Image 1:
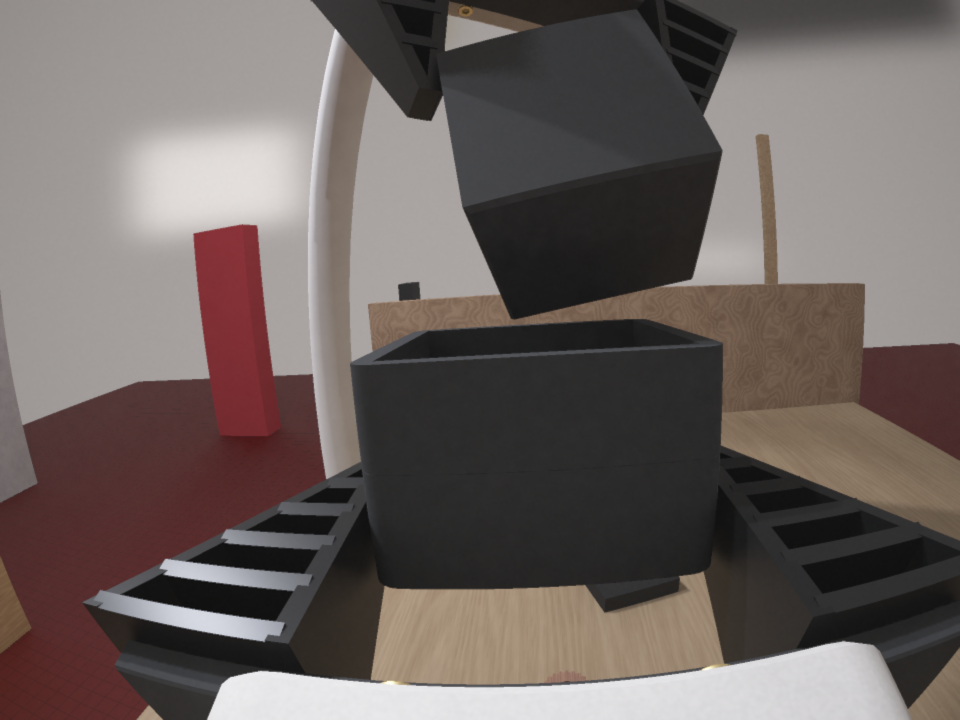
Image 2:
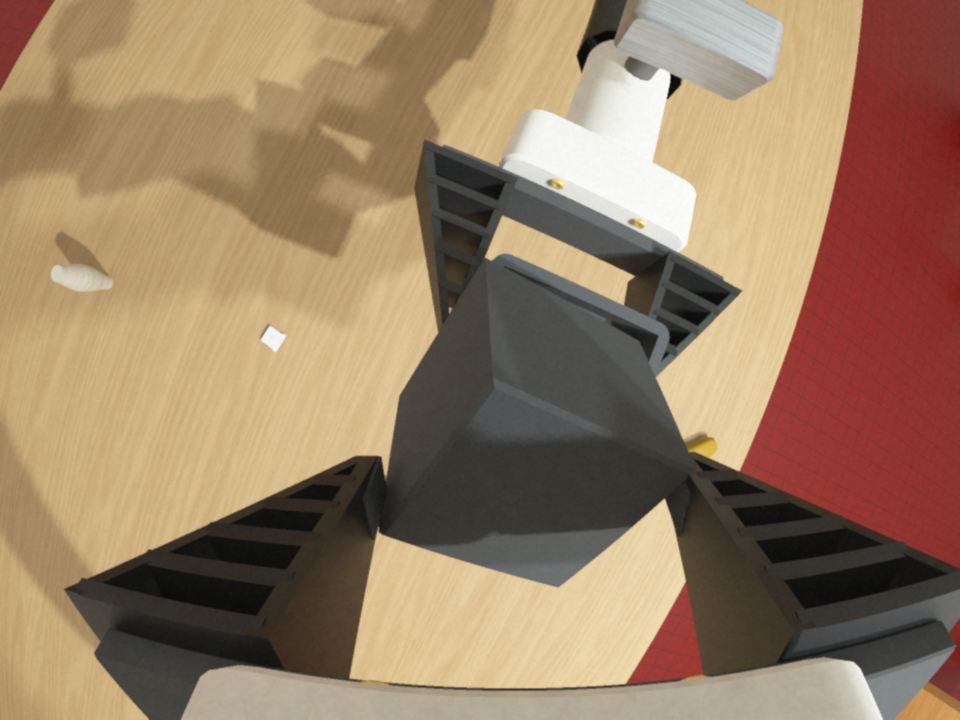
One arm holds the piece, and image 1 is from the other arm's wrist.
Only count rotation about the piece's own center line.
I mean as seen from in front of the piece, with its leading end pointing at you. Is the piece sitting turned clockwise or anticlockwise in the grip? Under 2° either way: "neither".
anticlockwise
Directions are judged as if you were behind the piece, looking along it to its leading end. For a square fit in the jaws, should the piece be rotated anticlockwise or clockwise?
anticlockwise
